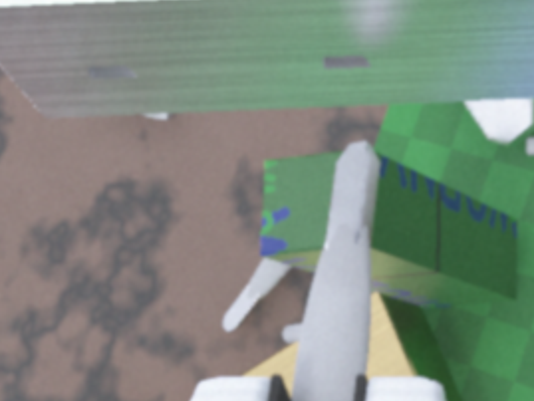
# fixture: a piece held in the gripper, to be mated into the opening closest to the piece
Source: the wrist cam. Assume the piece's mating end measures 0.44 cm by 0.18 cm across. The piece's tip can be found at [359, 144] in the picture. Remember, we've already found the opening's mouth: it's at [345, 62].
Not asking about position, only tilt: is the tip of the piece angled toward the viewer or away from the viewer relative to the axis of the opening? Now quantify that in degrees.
1 degree away

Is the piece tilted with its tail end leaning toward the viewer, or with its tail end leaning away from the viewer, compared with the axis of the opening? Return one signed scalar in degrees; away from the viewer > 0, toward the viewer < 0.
-1

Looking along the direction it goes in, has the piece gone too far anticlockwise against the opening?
Yes

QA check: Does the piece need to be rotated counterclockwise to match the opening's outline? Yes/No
No

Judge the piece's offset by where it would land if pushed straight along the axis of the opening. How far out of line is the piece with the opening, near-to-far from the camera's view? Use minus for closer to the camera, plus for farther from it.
+5 mm

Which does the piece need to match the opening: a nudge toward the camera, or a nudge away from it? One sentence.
It needs a nudge toward the camera.

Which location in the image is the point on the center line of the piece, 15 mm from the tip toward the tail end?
[341, 283]

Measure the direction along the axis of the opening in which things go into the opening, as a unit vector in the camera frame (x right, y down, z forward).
[0.01, -0.87, 0.50]

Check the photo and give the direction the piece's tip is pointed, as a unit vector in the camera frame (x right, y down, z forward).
[0.01, -0.86, 0.51]

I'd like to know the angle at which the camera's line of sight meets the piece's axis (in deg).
60

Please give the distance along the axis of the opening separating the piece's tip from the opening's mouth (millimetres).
6

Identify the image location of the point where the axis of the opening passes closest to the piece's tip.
[338, 116]

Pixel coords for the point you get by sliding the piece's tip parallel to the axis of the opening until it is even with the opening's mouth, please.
[365, 92]
